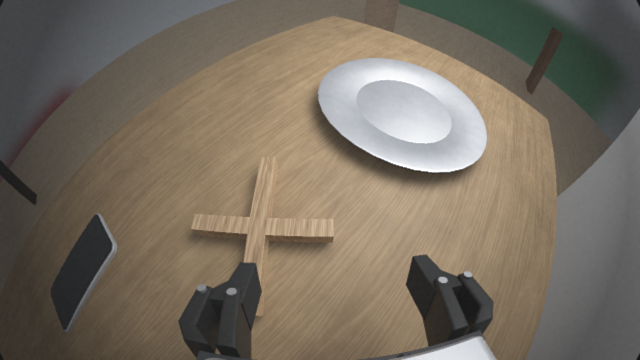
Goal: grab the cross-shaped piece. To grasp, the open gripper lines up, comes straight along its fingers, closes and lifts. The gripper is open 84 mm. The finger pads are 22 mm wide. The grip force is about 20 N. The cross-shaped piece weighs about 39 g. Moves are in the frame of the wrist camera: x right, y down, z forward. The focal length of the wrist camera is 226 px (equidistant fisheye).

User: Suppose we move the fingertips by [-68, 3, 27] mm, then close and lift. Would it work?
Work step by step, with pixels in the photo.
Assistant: Open fingertips: [183, 257] and [293, 263]
Their height above the table: 42 mm
Way in: clear.
Between the pads: nothing. They close 23 mm to the side of it.
Answer: No
